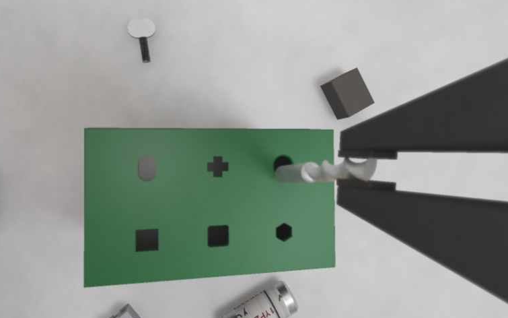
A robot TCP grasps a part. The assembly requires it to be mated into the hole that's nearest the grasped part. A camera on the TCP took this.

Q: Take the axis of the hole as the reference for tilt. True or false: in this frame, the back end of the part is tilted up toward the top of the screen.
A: True
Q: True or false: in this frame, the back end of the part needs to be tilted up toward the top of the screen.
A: False
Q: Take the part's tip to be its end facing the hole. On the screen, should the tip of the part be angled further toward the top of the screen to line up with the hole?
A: Yes
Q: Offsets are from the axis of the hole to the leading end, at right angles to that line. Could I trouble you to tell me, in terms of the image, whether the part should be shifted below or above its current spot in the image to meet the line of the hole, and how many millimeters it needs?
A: Above, 4.2 mm
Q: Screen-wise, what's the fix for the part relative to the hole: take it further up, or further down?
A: Take it further up on the screen.
